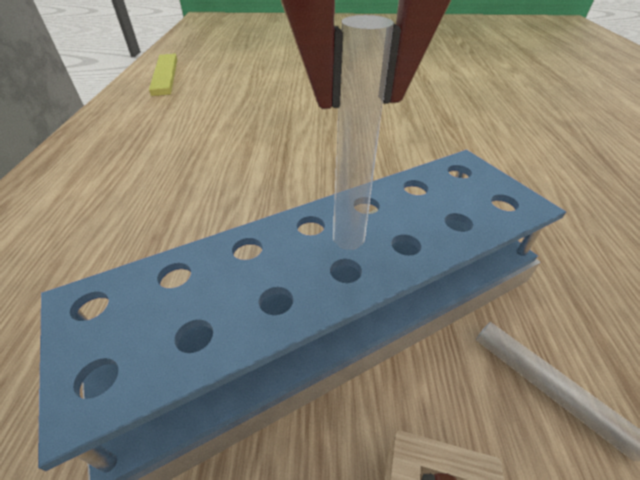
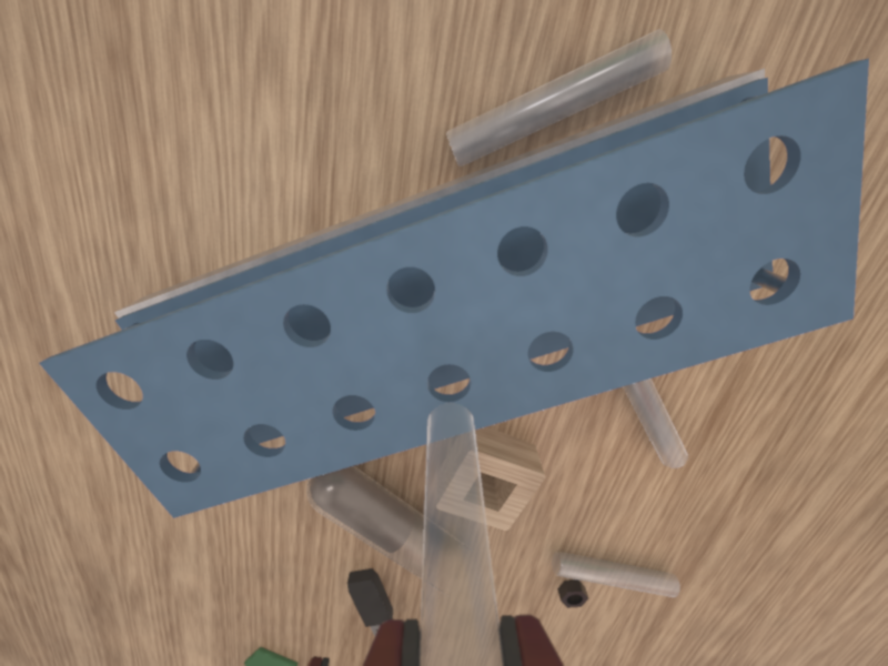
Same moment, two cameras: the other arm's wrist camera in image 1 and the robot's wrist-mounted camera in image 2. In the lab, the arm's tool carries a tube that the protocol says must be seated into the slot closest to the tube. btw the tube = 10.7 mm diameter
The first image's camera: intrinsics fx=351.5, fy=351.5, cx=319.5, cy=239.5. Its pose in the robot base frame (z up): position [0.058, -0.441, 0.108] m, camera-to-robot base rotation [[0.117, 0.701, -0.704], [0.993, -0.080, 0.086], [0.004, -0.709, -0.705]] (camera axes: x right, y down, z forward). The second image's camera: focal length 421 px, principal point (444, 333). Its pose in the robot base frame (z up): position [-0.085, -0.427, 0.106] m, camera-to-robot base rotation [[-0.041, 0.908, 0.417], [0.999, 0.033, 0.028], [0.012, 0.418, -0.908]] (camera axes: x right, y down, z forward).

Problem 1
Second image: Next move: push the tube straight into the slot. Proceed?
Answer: Yes. It's lined up and straight, so push it straight in.
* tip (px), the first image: (348, 239)
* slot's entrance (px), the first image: (345, 270)
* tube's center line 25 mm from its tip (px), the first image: (354, 177)
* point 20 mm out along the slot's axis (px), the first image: (349, 231)
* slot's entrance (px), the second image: (449, 383)
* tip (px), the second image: (450, 420)
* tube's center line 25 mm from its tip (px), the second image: (454, 503)
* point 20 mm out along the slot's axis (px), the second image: (451, 430)
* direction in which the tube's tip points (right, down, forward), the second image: [-0.01, -0.42, 0.91]
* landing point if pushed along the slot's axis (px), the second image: (449, 383)
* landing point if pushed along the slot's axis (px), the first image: (345, 270)
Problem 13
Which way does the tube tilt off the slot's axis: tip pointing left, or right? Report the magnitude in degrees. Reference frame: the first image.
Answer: 0 degrees
